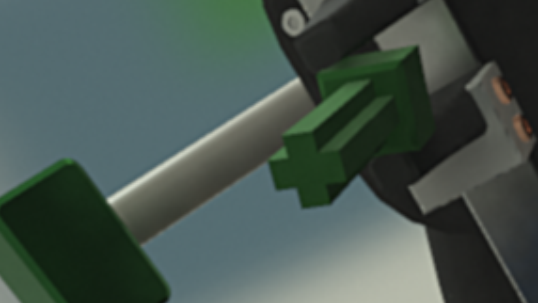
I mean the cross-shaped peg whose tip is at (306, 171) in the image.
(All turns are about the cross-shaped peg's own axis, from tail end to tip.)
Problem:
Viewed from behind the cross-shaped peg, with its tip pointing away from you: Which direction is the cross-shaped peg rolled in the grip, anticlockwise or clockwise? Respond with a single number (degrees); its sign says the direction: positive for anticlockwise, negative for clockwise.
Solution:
19

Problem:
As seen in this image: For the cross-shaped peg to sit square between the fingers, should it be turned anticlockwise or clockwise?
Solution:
Anticlockwise

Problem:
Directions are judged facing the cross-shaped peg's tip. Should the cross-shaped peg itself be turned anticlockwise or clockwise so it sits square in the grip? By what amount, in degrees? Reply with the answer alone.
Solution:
Anticlockwise, 19 degrees

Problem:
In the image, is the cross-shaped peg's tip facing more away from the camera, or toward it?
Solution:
Toward
